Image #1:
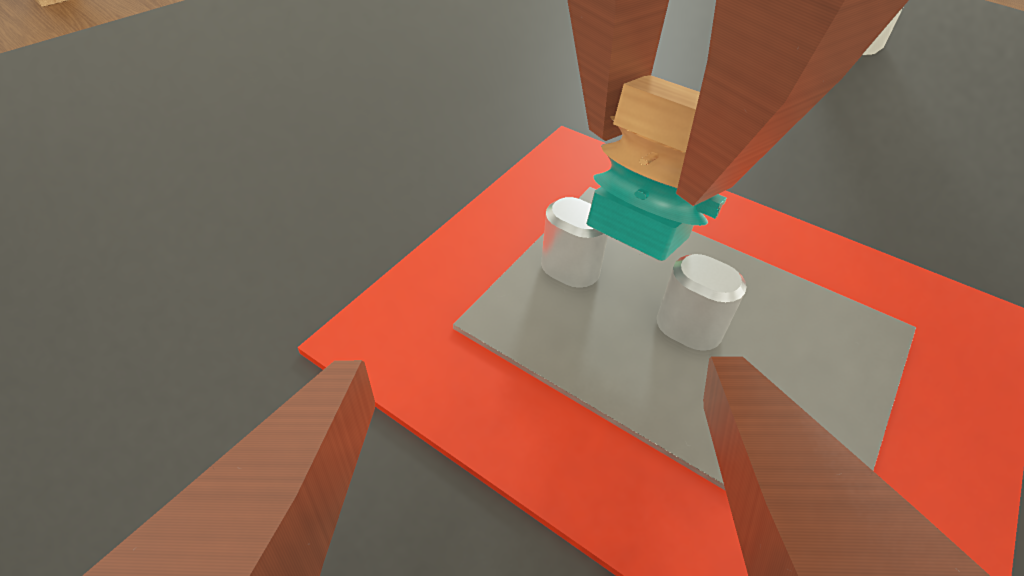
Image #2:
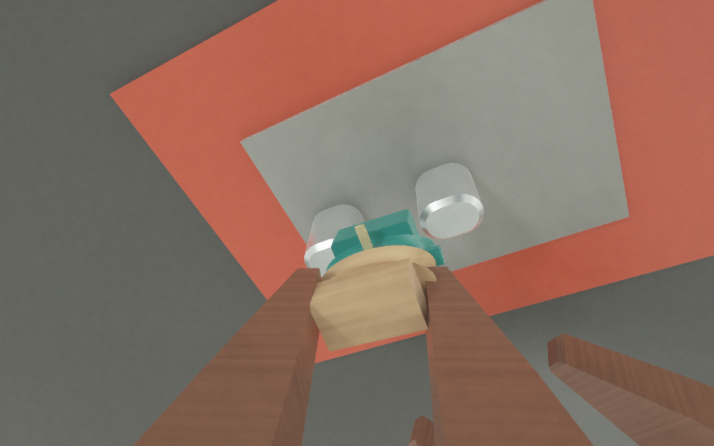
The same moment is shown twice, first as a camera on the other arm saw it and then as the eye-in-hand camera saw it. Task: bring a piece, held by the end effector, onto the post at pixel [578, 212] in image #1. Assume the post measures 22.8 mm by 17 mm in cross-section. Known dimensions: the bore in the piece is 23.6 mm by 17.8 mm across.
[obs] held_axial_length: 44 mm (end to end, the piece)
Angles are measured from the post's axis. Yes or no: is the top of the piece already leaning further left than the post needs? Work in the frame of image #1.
no
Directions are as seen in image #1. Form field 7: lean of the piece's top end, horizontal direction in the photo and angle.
Right, 4°
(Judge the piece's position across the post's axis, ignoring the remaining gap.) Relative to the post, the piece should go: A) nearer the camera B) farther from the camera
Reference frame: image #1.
B
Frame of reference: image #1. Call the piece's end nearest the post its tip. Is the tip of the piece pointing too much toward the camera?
Yes
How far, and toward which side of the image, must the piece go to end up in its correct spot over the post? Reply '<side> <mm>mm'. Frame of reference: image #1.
left 20mm
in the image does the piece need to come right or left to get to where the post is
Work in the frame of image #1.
left
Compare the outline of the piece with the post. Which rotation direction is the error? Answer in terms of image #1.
Clockwise
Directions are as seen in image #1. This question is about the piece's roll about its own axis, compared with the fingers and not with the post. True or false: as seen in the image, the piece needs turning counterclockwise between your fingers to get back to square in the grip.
False
